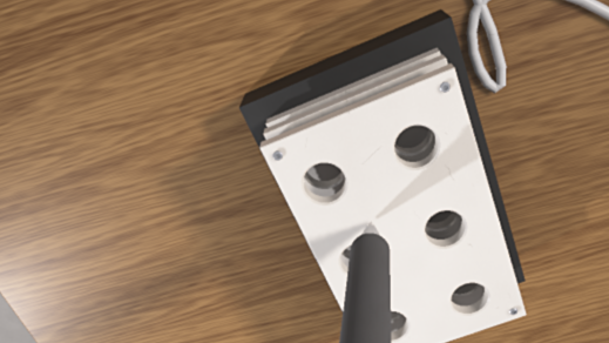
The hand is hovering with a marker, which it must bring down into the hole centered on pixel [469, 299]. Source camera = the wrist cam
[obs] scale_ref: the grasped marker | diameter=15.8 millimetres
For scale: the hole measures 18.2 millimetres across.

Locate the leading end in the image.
(371, 223)
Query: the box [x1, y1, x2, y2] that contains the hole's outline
[451, 283, 488, 314]
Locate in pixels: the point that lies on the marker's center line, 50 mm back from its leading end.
(368, 279)
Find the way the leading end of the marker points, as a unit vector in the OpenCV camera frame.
[0.04, -0.49, 0.87]
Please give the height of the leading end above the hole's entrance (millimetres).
1.7 mm
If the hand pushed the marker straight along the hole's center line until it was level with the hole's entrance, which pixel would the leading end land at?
(371, 221)
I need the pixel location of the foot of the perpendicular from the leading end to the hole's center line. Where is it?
(470, 301)
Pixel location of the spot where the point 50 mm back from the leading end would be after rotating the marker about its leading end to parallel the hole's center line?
(381, 284)
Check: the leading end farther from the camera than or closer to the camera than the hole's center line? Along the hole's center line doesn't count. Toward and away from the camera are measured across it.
Closer
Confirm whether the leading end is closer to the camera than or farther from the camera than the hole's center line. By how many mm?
Closer, 55.8 mm
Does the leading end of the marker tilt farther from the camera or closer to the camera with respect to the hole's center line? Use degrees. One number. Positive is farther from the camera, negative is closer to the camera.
4
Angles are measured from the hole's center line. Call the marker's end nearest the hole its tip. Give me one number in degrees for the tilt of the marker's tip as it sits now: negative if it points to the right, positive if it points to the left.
-4°
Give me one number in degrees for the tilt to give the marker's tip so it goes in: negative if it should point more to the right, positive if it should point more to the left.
+4°
